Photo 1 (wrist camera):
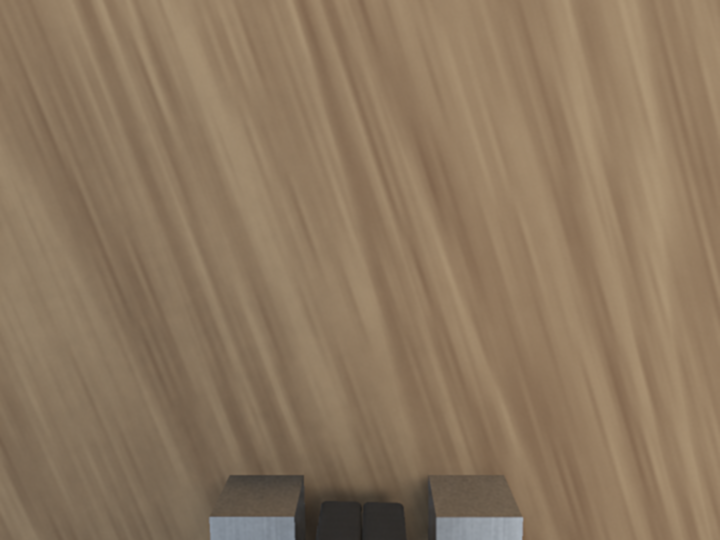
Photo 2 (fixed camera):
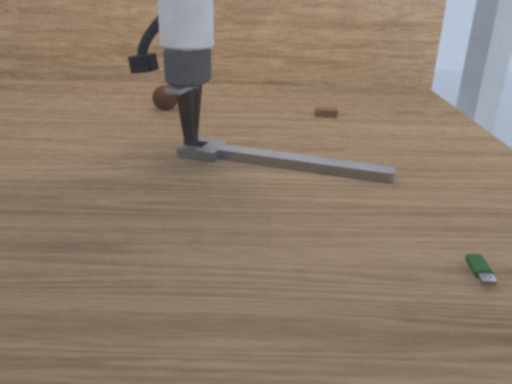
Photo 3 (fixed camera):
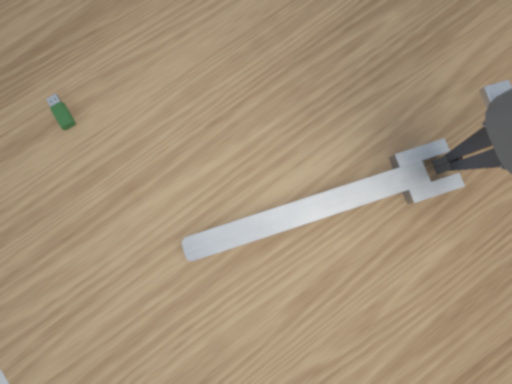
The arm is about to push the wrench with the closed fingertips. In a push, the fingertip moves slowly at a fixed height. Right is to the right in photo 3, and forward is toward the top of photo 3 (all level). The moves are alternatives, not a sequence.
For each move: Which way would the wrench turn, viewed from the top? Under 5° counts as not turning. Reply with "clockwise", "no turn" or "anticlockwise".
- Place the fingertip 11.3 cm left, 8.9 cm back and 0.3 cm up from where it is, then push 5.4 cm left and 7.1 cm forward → clockwise
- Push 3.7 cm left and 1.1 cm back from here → no turn
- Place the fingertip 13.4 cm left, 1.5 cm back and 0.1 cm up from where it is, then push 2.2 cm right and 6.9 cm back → anticlockwise
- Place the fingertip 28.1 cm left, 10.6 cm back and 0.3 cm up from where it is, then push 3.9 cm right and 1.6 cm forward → no turn
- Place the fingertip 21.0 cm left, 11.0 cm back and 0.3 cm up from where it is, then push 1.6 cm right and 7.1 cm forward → clockwise
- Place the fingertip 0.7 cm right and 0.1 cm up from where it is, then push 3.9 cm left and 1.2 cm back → no turn
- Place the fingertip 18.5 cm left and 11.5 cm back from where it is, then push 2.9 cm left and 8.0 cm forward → clockwise
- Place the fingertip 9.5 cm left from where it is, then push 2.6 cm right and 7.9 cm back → clockwise
